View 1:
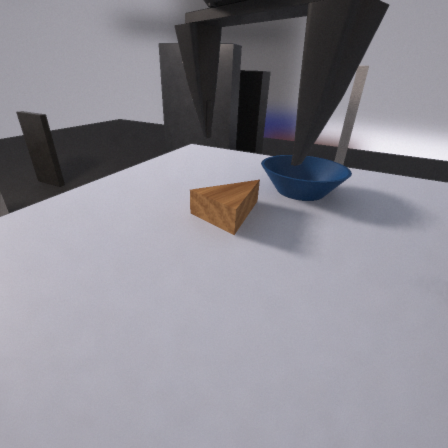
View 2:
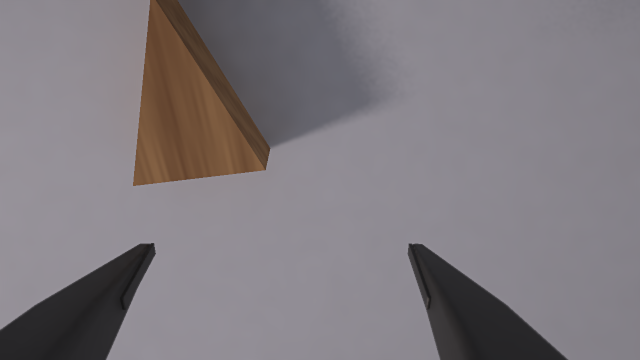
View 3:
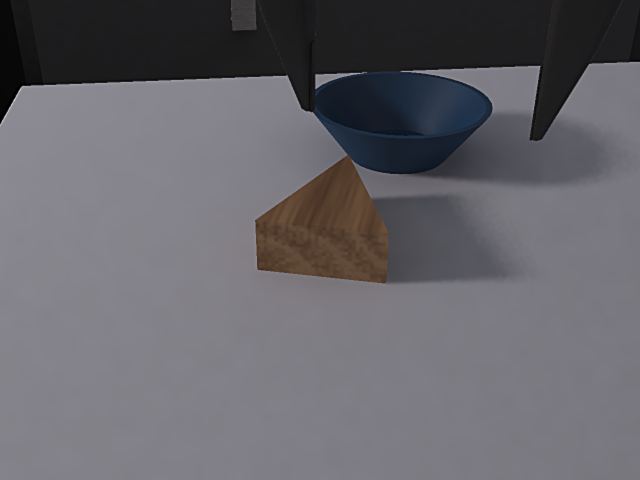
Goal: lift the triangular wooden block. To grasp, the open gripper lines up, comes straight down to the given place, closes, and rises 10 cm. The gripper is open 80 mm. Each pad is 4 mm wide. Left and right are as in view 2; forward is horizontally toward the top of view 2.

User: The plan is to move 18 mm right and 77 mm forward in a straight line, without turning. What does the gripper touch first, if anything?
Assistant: Nothing
